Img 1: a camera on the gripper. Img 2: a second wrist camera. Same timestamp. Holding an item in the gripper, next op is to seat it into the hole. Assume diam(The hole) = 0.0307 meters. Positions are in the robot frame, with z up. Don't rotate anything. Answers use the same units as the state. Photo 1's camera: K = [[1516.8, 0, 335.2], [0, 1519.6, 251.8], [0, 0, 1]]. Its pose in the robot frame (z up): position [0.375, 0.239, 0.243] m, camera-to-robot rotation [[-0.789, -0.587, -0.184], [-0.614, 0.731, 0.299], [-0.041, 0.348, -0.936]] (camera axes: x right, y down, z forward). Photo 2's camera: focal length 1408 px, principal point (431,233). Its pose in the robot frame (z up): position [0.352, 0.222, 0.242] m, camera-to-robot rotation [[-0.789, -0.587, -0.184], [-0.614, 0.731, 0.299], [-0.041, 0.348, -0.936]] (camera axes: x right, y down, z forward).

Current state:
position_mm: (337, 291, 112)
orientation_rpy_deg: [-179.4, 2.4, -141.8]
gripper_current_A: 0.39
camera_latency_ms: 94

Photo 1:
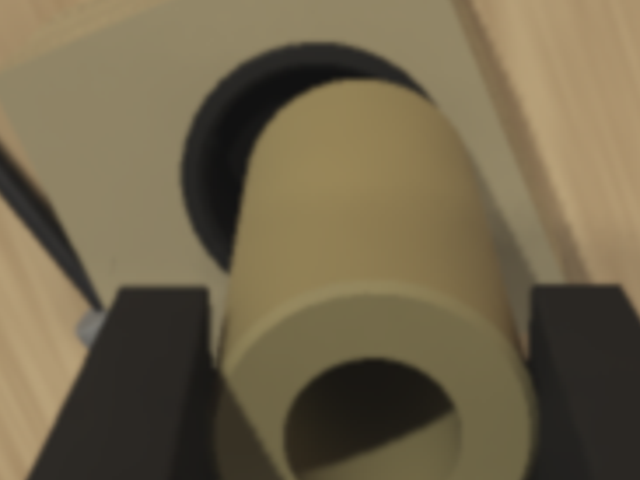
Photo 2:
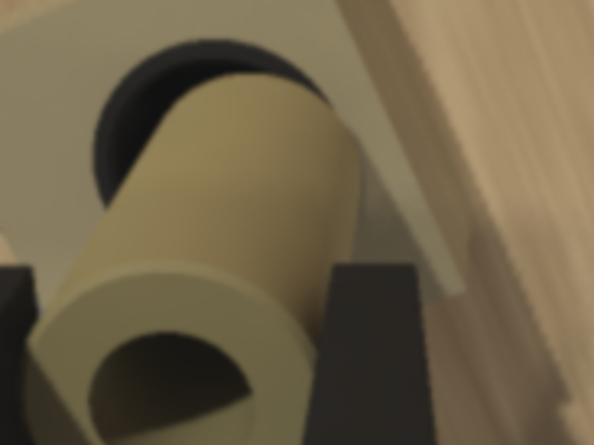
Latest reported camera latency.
94 ms
